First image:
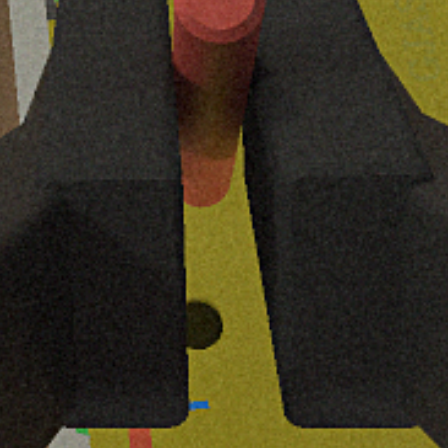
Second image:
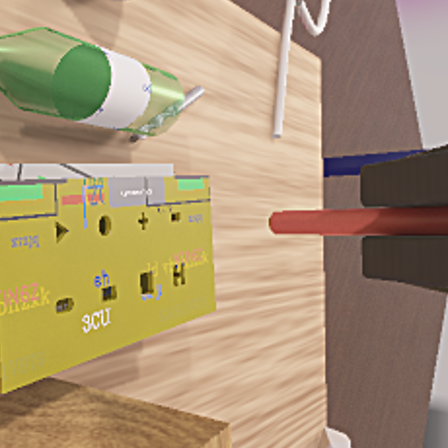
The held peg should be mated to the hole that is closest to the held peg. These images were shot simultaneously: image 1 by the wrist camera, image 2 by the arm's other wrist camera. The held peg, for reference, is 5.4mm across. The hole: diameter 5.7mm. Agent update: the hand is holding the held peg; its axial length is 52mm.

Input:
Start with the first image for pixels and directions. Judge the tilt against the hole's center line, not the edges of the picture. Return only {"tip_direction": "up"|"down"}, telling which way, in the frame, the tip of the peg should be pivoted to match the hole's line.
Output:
{"tip_direction": "down"}
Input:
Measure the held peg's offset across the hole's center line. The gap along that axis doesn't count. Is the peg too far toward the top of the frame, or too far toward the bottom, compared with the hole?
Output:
Too far toward the top
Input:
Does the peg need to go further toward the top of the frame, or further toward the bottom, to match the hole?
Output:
Further toward the bottom
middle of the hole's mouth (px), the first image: (197, 323)
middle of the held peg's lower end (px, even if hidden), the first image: (200, 178)
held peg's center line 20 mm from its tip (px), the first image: (206, 125)
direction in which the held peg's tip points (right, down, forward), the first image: [0.12, 0.34, 0.93]
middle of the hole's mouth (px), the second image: (105, 225)
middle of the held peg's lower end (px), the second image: (273, 223)
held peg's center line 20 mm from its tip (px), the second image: (376, 221)
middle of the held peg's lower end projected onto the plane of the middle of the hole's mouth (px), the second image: (113, 224)
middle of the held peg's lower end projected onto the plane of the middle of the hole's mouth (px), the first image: (193, 290)
